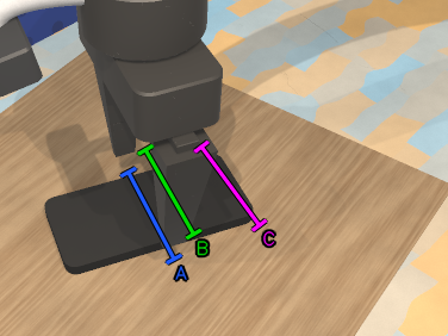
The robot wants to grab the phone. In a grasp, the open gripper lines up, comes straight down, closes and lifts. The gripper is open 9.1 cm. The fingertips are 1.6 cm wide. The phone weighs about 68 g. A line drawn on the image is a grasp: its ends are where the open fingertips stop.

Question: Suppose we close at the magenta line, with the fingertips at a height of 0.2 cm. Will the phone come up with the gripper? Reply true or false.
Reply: true
